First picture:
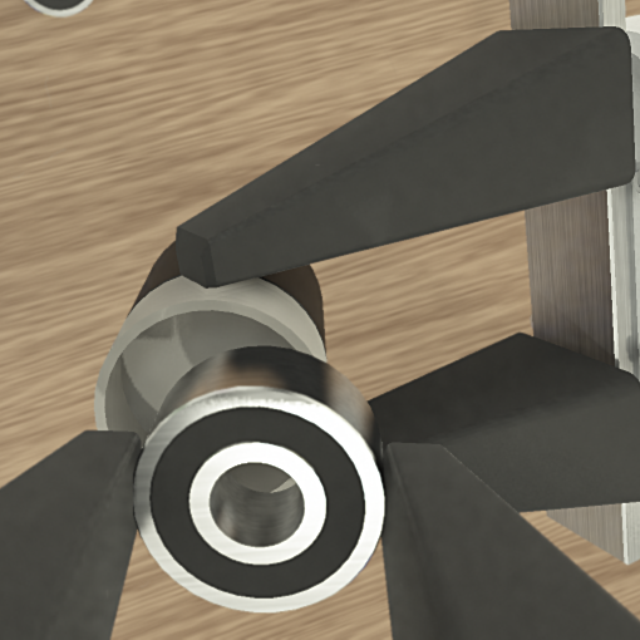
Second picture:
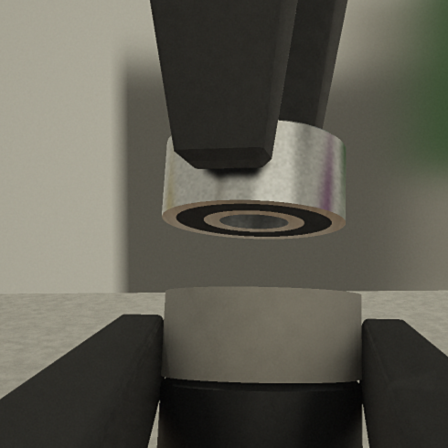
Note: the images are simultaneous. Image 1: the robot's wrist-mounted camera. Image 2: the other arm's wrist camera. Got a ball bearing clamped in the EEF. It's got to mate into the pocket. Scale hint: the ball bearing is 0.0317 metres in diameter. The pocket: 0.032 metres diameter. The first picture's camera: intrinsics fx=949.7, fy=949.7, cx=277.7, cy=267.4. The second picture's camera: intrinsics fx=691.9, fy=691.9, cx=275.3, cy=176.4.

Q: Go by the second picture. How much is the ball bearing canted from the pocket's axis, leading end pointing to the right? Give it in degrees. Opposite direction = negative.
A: -1
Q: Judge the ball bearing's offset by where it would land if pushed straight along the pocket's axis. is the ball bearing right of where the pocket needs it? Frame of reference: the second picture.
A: no
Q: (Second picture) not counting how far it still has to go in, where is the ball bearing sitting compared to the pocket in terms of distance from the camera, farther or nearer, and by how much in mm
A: nearer, 8.3 mm
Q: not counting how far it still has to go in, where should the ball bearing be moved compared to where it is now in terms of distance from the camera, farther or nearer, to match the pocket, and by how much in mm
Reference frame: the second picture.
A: farther, 8.3 mm
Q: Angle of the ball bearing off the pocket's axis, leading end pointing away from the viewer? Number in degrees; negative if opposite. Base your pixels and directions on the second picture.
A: -3
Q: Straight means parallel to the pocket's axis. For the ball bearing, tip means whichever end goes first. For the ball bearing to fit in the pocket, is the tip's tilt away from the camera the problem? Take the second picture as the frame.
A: No
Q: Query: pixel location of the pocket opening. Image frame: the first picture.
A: [211, 411]
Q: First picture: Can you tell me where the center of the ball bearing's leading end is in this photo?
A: [266, 453]
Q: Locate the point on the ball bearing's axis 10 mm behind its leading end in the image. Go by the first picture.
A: [259, 491]
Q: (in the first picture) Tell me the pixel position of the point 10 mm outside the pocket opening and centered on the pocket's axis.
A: [205, 443]
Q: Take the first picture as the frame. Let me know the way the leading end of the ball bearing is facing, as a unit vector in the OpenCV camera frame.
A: [0.07, -0.29, 0.95]
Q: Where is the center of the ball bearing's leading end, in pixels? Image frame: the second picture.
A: [254, 221]
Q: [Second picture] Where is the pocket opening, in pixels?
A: [263, 293]
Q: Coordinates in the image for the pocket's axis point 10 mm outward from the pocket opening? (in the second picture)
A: [264, 238]
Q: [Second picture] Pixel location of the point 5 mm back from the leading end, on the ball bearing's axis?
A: [255, 193]
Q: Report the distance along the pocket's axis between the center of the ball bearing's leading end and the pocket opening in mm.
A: 11.7 mm
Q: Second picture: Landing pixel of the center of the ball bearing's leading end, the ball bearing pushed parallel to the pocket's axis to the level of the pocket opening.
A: [252, 290]
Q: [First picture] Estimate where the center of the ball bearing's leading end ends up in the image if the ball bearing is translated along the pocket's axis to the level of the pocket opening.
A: [269, 415]
